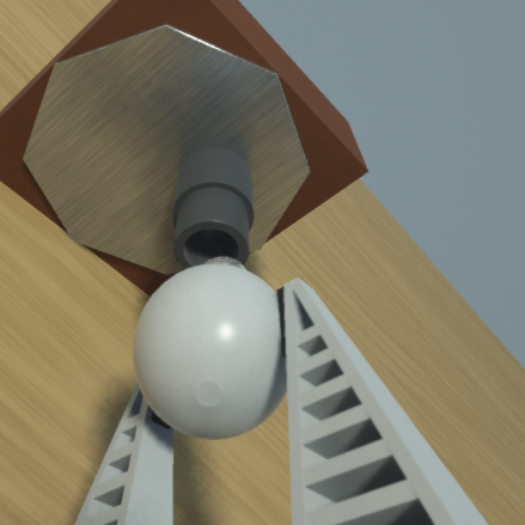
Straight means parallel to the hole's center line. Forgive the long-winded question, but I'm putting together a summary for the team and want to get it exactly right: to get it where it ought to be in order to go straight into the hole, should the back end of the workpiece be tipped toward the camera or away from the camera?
Away

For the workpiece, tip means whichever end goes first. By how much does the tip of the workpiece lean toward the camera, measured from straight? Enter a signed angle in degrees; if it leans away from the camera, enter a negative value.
-21°

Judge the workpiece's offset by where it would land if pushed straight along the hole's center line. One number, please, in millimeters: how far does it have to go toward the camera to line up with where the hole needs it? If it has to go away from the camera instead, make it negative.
+3.6 mm

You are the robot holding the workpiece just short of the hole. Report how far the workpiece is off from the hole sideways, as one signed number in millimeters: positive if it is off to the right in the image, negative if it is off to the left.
+4.0 mm

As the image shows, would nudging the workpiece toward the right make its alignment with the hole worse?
Yes

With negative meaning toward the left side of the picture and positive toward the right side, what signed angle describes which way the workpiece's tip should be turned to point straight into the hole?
-3°

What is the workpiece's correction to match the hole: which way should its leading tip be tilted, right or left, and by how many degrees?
Left, 3 degrees

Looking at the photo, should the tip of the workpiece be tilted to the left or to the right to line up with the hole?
To the left.
